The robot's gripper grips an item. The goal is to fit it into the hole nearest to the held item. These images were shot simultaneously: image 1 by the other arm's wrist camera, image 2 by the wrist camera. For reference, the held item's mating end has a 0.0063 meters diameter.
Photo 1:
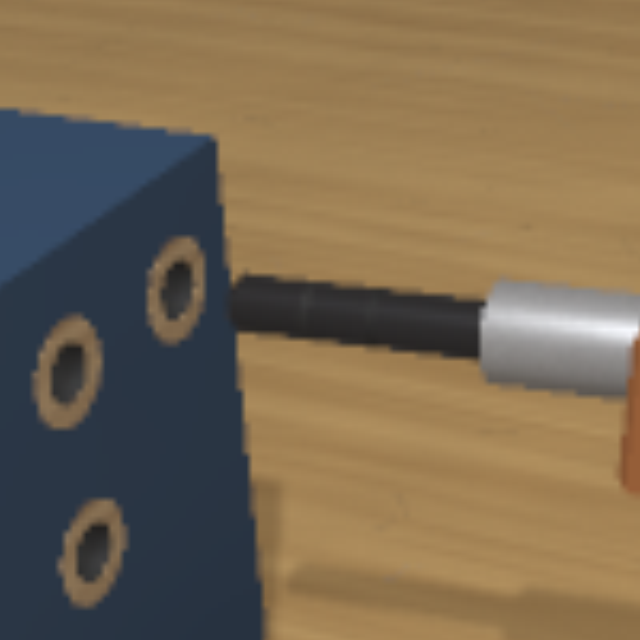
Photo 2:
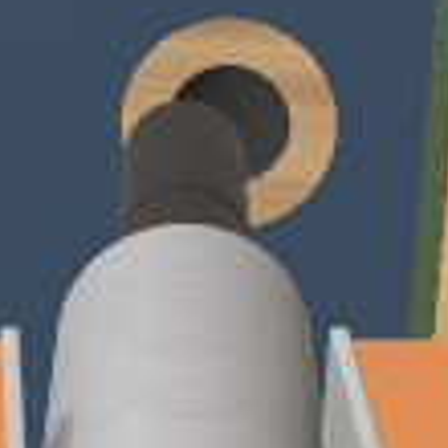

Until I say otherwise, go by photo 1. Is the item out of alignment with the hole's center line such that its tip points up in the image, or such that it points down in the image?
Down

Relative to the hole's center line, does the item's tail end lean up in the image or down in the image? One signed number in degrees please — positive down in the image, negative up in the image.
-3

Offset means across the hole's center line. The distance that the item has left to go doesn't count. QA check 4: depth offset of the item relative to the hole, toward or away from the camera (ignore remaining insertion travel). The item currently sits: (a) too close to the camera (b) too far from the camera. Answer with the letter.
a

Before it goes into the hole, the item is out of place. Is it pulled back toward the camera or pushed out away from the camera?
Pulled back

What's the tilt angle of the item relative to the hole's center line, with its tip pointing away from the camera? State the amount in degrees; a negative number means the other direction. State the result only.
-4

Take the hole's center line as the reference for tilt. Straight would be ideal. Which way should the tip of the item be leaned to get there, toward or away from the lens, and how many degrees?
Away from the lens, 4°
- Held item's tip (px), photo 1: (235, 301)
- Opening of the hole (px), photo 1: (177, 290)
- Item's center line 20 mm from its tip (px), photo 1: (407, 321)
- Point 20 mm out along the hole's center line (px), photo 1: (337, 316)
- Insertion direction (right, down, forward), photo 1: [-0.86, -0.18, 0.47]
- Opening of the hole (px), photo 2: (228, 125)
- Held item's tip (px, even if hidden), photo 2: (183, 153)
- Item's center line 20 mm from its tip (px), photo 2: (183, 273)
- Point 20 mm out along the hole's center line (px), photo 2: (198, 233)
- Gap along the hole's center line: 8.5 mm
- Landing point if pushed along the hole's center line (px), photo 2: (196, 111)
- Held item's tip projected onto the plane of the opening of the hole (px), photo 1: (168, 290)
